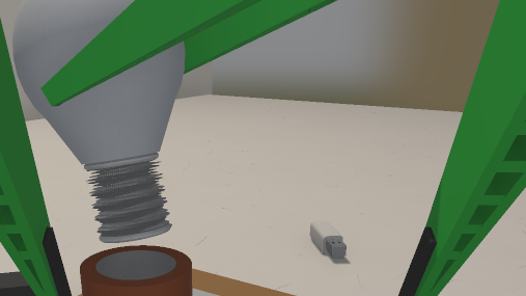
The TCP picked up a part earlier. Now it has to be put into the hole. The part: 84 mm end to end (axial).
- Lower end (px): (136, 234)
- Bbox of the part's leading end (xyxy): [102, 227, 169, 243]
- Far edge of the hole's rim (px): (135, 250)
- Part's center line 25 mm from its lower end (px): (121, 160)
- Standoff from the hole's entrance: 9 mm
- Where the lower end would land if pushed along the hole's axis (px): (137, 259)
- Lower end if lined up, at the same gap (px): (134, 238)

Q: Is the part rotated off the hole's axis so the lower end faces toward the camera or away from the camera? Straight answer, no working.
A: Toward

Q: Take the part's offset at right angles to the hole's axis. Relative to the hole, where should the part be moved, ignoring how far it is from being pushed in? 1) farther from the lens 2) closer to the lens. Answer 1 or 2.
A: 2

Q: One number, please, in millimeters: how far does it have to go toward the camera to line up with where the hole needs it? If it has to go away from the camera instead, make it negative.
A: +4 mm

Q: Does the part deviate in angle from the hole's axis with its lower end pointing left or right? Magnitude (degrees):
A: 8° right

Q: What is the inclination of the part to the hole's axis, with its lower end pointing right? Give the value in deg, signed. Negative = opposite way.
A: 8

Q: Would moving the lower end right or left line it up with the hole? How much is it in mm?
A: 1 mm left
